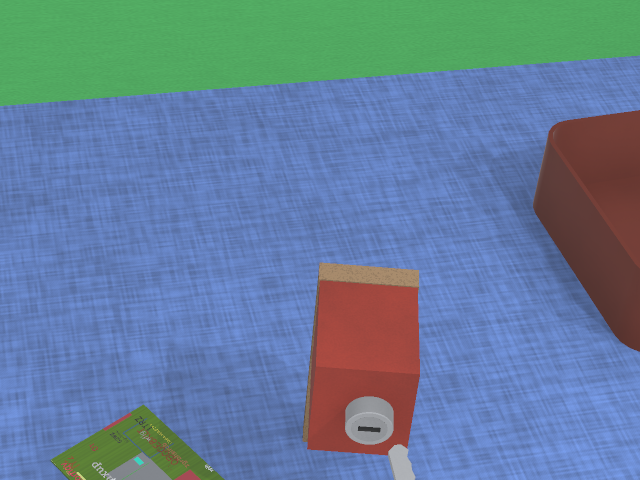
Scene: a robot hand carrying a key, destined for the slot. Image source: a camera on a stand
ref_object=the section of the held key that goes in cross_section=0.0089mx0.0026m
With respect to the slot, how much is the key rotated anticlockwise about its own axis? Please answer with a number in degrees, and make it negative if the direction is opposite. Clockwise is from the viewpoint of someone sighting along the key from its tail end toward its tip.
0
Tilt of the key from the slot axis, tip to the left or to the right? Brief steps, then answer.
Tip at (397, 446)
10 mm back along its center line: (402, 466)
If it were straight, that would be at (397, 466)
The difference has a component of 5.1 px to the right
At about 2.53 px/mm, that's 5.1 / 2.53 = 2.0 mm
Its tail end leans asin(2.0 / 10) = 12° that way, so its tip points to the left
Answer: left
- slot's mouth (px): (369, 429)
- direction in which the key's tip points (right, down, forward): [-0.17, -0.66, 0.73]
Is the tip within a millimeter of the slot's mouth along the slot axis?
no
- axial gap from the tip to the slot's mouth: 9.6 mm
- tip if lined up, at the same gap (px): (369, 447)
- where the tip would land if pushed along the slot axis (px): (397, 428)
